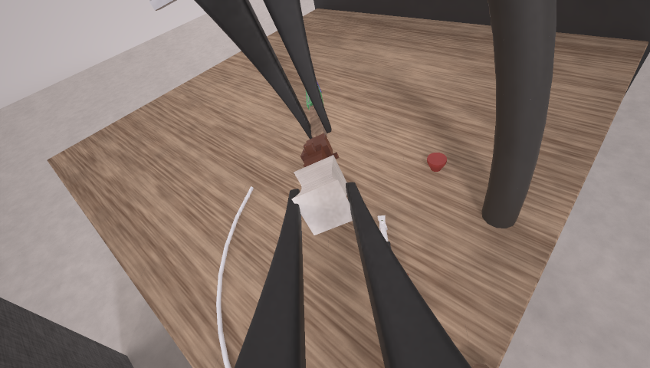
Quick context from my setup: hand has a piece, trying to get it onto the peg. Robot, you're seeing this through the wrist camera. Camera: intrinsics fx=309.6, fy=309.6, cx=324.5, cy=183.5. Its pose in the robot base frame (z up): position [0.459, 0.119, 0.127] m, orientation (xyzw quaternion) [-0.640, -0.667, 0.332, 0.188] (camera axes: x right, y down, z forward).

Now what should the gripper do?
Swing the piece's rear end 3 degrees farther from the camera, pivoting on its leading end. Shift the piece 0.9 mm right and 5.2 mm farther from the camera. Then push it straight on.

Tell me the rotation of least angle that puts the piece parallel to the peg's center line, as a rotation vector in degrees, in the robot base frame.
[-1, 3, 0]

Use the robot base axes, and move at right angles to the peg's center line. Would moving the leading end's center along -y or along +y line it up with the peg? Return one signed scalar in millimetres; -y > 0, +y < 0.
-0.7

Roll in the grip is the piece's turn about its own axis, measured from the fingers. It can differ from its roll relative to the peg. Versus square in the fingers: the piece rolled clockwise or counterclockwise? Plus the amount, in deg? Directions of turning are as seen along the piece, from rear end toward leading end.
Counterclockwise, 19 degrees

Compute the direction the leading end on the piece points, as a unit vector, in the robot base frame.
[-0.95, -0.21, -0.25]
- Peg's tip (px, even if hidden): (320, 139)
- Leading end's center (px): (319, 145)
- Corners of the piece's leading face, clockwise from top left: (305, 141), (324, 132), (332, 149), (314, 157)
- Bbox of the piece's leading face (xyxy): [305, 132, 332, 157]
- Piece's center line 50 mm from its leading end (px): (322, 182)
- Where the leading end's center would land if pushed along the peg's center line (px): (318, 133)
